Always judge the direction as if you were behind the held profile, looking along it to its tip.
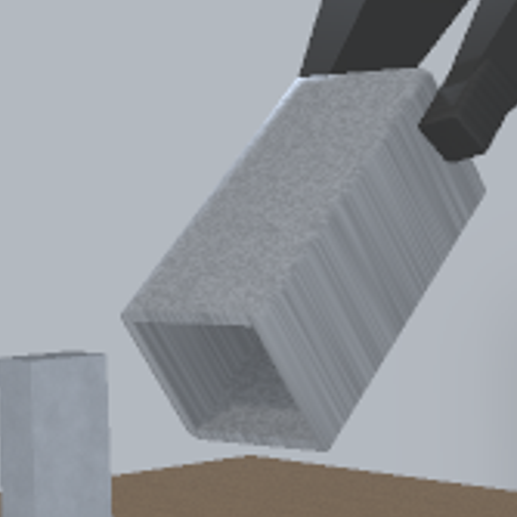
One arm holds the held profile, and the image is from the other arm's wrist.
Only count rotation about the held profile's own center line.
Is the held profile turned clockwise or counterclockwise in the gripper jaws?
counterclockwise
